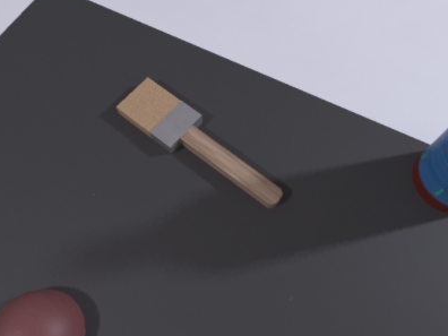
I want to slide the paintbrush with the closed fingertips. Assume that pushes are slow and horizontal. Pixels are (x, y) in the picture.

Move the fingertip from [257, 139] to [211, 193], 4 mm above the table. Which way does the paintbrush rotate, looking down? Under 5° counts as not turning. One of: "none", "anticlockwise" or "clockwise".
clockwise
